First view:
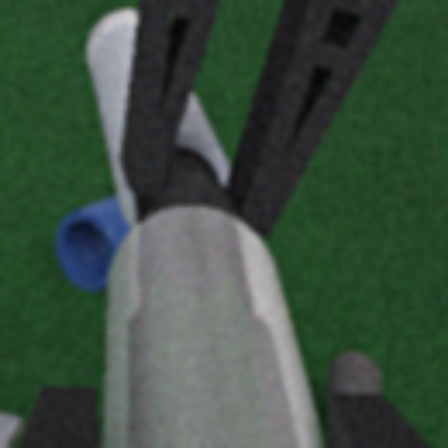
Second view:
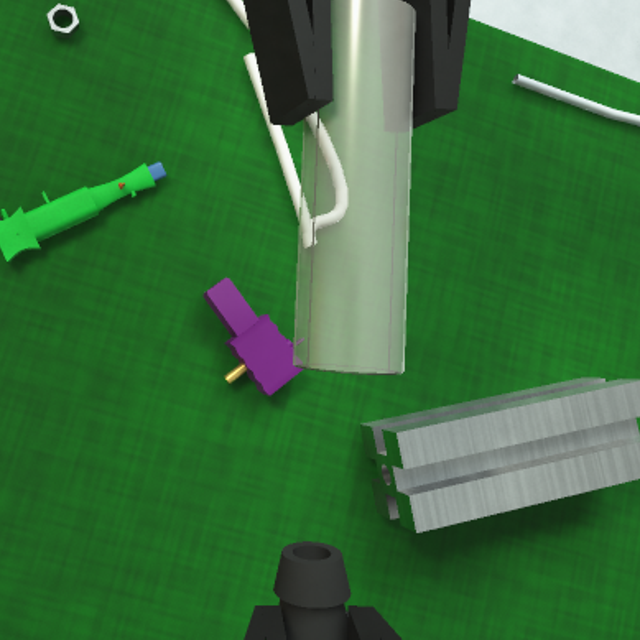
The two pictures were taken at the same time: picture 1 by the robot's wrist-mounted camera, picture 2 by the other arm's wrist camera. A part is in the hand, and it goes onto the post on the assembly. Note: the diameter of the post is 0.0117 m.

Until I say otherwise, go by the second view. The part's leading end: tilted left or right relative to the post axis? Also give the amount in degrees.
2.5° left
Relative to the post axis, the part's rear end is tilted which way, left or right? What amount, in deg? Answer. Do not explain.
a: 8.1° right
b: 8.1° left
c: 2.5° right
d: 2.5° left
c
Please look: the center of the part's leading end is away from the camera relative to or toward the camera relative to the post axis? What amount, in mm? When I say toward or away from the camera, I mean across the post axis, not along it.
2.9 mm toward
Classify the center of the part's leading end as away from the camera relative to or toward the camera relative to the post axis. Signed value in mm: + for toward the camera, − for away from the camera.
2.9
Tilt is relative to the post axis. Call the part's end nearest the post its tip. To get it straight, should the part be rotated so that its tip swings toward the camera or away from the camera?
Away from the camera
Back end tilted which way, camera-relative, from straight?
Away from the camera.
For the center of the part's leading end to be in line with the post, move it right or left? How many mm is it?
5.5 mm left
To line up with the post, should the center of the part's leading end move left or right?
left
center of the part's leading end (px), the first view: [193, 292]
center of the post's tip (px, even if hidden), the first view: [197, 251]
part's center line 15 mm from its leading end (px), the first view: [201, 357]
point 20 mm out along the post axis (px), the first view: [220, 315]
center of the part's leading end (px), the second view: [347, 369]
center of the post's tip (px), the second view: [311, 552]
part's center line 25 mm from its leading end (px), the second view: [354, 202]
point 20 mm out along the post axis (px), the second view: [311, 420]
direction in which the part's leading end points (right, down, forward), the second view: [-0.05, 1.00, -0.08]
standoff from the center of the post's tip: 28.3 mm
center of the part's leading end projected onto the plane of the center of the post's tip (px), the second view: [348, 562]
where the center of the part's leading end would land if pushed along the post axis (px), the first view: [166, 205]
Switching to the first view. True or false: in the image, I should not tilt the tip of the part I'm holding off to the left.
False
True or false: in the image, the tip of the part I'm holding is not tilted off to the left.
True
